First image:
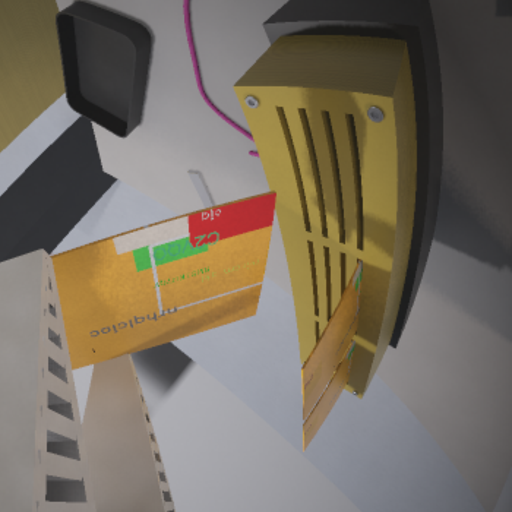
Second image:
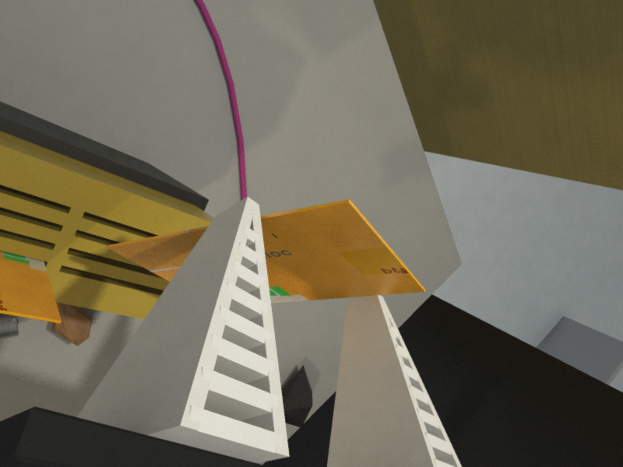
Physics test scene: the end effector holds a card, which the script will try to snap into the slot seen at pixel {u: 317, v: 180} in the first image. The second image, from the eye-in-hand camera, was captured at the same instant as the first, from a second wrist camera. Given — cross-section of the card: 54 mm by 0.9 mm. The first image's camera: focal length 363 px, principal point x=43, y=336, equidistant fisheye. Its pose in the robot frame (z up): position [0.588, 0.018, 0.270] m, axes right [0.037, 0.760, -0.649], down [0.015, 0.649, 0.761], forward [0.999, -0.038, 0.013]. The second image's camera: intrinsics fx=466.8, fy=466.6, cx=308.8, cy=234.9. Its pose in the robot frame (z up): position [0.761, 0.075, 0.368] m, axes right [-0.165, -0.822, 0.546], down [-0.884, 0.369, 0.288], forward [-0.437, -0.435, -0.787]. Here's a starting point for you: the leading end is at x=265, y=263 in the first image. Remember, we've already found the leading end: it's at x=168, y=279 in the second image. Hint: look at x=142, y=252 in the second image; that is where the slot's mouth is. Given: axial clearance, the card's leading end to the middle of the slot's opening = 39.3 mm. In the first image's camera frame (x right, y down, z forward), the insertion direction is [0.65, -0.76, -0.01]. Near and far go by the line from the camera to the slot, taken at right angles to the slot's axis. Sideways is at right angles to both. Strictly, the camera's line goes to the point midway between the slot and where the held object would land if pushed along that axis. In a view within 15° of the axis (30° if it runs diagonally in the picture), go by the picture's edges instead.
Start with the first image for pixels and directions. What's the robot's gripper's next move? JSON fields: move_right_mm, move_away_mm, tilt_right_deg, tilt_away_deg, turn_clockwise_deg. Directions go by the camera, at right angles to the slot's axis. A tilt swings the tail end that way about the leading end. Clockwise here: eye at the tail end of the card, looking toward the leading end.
{"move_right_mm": 0.7, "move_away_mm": -2.9, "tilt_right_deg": 35, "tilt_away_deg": -1, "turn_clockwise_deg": -12}
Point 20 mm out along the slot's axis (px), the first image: x=296, y=217
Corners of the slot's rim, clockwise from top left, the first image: x=297, y=107, x=305, y=108, x=328, y=238, x=322, y=236
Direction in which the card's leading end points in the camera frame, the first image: [0.93, -0.28, -0.23]
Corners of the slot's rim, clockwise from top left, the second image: x=76, y=229, x=200, y=266, x=198, y=271, x=74, y=235
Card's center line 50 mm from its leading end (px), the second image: x=282, y=266
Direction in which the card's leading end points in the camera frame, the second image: [-0.86, 0.13, 0.50]
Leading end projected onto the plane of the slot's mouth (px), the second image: x=139, y=246
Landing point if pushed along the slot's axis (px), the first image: x=313, y=184
